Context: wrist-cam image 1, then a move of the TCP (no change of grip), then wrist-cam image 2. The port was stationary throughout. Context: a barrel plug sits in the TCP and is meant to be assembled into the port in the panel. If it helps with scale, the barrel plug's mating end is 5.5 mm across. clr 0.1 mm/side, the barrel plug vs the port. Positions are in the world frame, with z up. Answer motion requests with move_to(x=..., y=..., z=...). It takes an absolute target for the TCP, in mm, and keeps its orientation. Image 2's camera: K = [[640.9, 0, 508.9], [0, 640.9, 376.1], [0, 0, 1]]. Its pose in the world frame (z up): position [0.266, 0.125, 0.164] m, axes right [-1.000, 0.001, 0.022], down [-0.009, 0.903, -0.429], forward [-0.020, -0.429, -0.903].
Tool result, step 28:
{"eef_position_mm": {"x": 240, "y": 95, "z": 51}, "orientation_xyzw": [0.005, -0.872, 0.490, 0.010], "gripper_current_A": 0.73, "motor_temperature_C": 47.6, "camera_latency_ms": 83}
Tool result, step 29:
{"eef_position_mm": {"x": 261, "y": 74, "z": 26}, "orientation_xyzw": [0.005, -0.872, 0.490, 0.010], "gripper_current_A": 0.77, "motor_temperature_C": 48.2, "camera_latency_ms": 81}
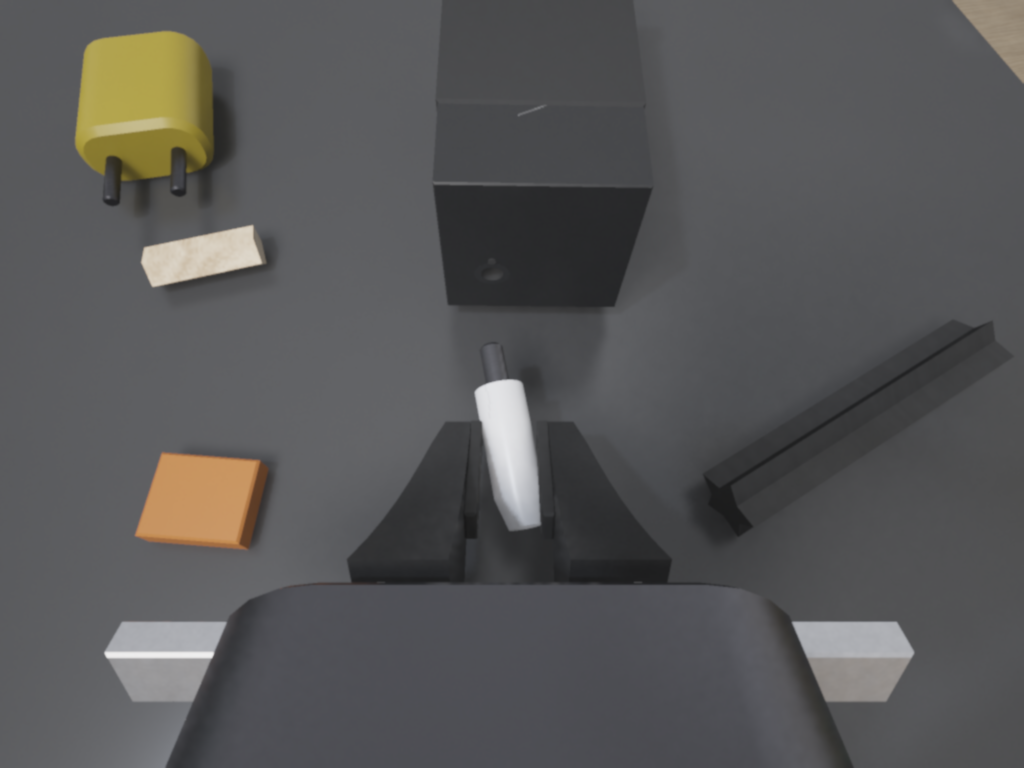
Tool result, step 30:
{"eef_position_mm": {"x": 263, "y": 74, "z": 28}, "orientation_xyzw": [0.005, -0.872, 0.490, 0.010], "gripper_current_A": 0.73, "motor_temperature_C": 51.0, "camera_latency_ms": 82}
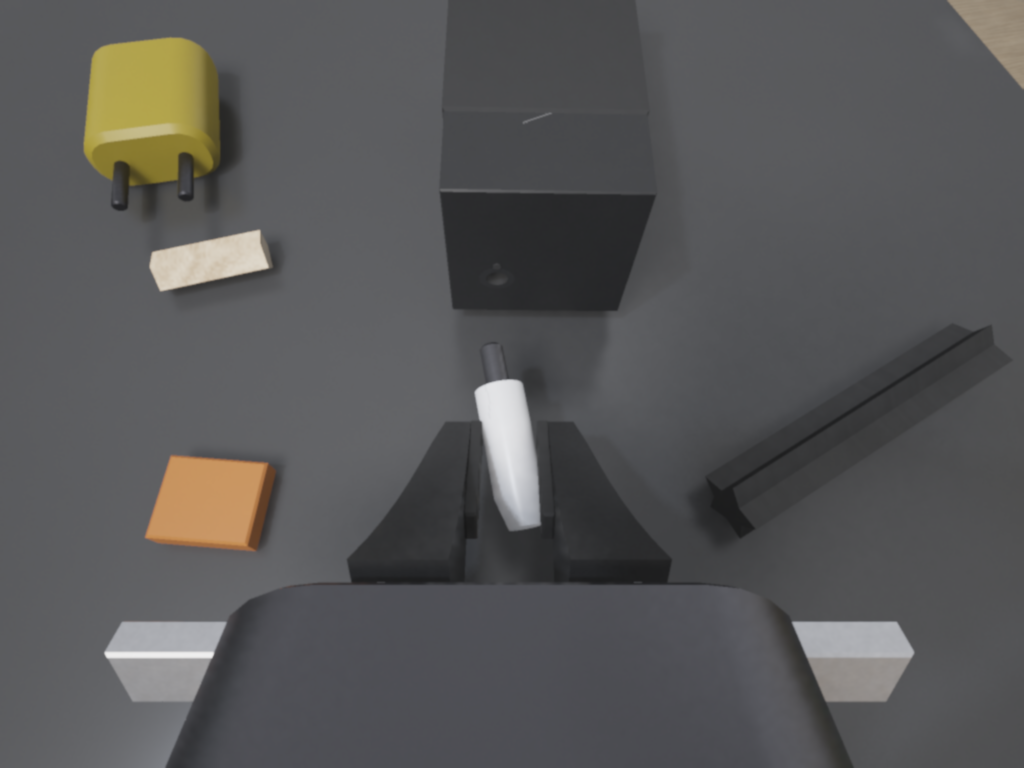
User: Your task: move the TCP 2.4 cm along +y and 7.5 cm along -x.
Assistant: move_to(x=188, y=98, z=28)

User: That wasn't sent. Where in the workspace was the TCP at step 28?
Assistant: {"x": 240, "y": 95, "z": 51}

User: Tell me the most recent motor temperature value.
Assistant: 51.0 C

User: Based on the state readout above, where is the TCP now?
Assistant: {"x": 263, "y": 74, "z": 28}
